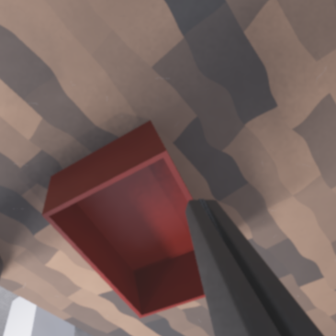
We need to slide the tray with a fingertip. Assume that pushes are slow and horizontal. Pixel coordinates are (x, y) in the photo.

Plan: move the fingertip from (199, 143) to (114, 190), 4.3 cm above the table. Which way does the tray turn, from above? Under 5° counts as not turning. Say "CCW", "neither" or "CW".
CCW
